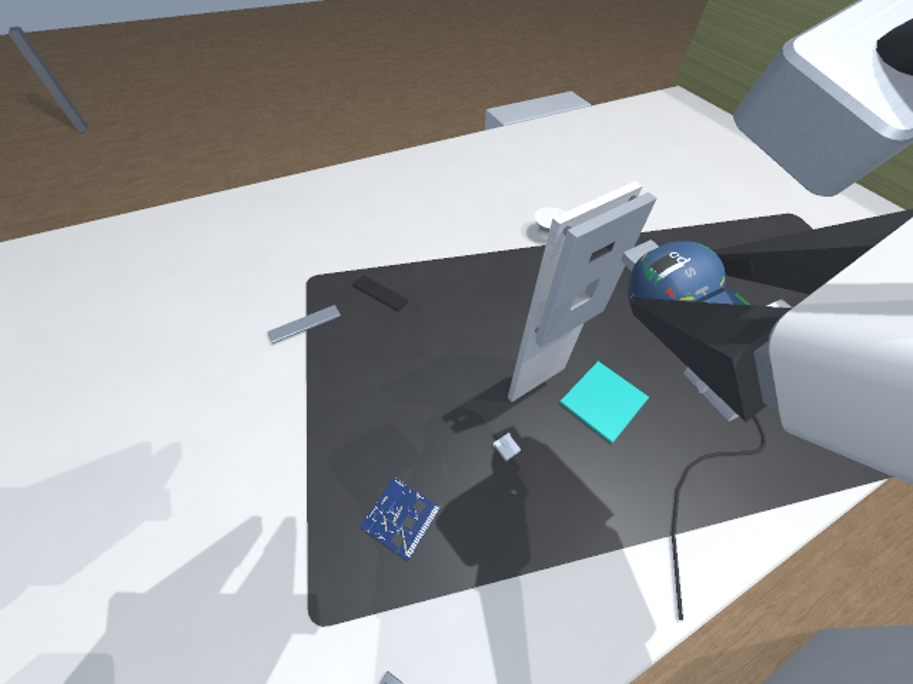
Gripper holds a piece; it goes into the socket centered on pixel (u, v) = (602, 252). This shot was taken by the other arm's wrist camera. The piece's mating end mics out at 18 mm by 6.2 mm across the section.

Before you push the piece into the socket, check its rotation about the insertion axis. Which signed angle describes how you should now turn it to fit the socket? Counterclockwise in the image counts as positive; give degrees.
-8°
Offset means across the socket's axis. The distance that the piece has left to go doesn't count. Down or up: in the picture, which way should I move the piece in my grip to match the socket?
down
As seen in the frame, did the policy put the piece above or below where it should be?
Above
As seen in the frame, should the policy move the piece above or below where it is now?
Below
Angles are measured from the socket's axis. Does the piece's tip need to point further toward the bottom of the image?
Yes
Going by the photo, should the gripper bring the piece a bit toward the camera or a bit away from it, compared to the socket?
A bit away from the camera, 8.4 mm.
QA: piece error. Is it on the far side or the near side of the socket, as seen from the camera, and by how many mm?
Near side, 8.4 mm
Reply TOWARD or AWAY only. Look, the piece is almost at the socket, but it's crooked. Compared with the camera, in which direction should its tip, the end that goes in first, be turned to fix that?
TOWARD
